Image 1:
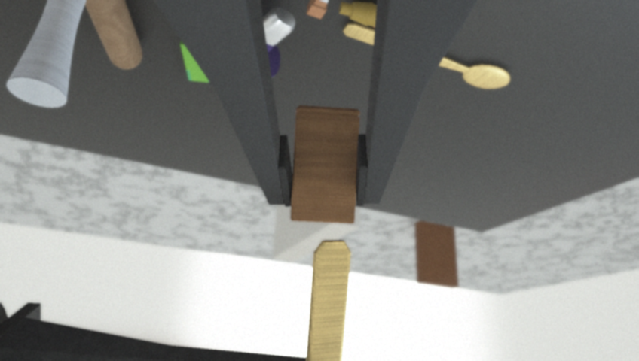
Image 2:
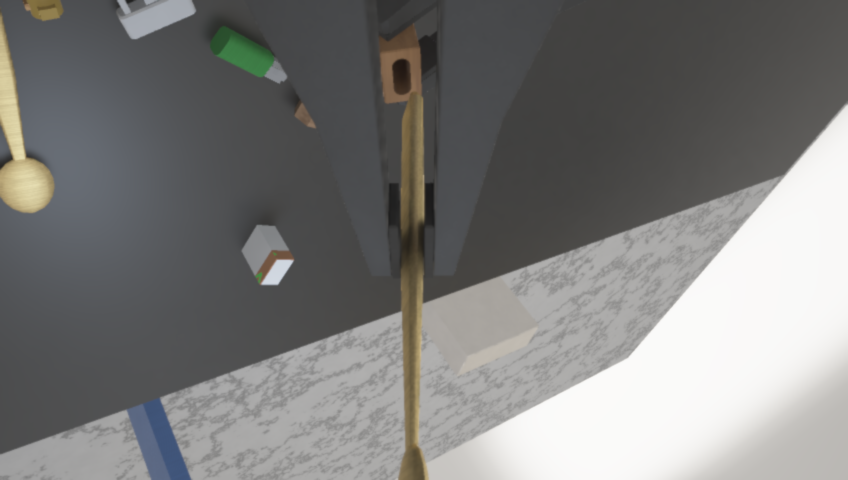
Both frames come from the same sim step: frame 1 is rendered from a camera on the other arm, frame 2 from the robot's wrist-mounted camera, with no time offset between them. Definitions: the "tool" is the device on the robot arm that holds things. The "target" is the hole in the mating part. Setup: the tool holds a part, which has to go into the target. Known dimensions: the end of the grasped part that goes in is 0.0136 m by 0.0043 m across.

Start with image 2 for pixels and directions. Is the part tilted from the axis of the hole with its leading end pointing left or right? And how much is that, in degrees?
9° right
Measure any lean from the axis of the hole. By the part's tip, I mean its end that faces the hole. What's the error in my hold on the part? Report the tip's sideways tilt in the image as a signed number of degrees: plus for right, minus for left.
9°
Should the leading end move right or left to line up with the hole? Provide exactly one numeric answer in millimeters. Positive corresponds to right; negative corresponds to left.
-1.6
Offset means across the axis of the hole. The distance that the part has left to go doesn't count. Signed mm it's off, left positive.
-1.6 mm
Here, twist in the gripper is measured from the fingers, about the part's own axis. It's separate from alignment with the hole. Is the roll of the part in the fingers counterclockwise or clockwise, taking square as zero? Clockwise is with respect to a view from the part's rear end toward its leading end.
Clockwise
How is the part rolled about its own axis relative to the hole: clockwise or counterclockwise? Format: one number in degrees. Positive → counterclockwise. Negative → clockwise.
-16
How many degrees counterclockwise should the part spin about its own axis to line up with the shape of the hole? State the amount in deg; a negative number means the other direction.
16
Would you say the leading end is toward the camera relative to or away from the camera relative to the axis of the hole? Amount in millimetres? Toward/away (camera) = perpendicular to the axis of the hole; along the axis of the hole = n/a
4.4 mm away
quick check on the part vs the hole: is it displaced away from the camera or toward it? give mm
away from the camera, 4.4 mm
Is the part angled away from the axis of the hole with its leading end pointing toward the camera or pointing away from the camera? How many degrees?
1° away
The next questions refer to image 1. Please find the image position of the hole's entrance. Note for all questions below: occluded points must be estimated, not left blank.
(321, 221)
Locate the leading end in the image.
(333, 240)
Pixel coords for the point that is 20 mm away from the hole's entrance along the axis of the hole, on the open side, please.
(318, 279)
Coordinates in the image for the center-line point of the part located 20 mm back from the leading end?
(329, 296)
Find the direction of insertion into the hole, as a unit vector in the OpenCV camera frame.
[0.05, -1.00, 0.02]
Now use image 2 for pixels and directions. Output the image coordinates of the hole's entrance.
(401, 77)
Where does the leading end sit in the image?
(412, 100)
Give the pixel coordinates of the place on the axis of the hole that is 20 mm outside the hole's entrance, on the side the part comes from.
(412, 124)
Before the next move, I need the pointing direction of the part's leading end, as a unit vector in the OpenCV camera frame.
[-0.01, -0.84, 0.54]
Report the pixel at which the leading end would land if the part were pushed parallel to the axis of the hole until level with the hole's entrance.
(409, 86)
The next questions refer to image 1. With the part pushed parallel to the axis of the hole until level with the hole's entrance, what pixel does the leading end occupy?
(334, 222)
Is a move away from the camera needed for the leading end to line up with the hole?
Yes
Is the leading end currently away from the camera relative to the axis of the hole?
No
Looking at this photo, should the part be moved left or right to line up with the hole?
It should be moved left.
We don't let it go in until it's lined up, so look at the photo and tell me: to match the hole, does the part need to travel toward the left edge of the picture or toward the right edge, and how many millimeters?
Toward the left edge, 4.4 mm
